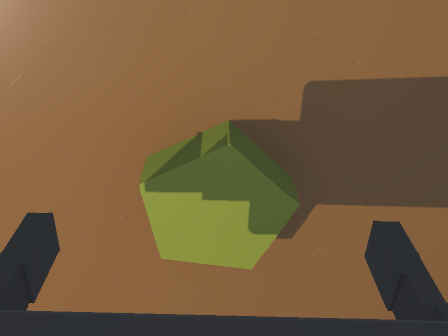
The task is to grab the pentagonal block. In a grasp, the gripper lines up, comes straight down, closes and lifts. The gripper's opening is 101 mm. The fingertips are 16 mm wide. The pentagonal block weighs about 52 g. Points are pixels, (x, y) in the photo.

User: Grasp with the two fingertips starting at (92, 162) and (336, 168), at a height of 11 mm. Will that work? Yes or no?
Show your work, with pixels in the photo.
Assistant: Way in: clear.
The fingers overlap it by 10 mm from their tips.
Width at the pads: 50 mm
Once gripped, the pads press on it about 20° from head-on.
Weight: about 52 g
Center of mass: (216, 200), 18 mm horizontally from the middle of where it's gripped
The pads can hold that.
Answer: Yes
